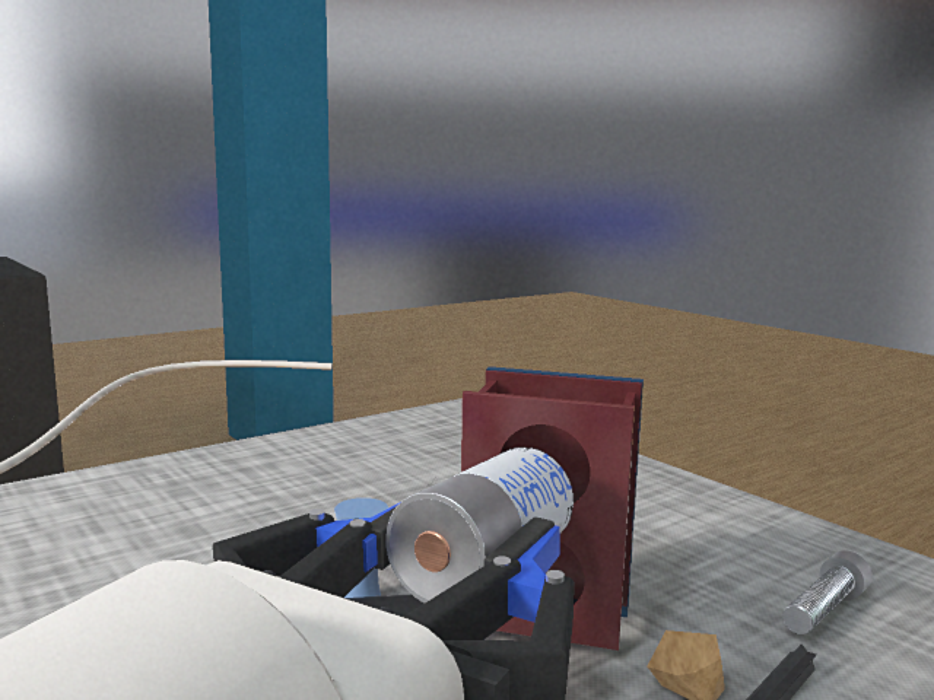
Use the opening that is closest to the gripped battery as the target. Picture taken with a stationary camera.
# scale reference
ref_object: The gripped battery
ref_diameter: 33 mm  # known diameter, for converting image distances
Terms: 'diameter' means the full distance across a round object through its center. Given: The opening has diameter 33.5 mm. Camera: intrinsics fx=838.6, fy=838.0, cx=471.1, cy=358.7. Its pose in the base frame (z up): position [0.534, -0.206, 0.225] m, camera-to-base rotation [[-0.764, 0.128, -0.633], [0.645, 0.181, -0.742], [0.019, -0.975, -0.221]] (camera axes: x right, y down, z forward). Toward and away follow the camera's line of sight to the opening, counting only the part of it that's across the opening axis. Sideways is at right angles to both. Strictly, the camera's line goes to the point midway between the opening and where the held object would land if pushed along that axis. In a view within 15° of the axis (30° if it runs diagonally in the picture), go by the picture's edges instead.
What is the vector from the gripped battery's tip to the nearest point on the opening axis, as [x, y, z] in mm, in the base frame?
[-1.1, 1.6, 3.9]
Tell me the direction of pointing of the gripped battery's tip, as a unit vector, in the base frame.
[-0.94, -0.34, -0.07]
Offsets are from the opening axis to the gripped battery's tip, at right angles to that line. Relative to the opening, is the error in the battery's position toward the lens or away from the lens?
Away from the lens
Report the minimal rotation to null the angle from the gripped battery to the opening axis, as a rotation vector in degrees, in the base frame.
[-2, 3, 14]
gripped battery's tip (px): (528, 494)
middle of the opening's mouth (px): (543, 469)
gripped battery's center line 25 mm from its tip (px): (494, 515)
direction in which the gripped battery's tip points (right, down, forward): [0.49, -0.12, 0.86]
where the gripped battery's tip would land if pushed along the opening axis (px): (537, 479)
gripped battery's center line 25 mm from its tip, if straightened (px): (512, 523)
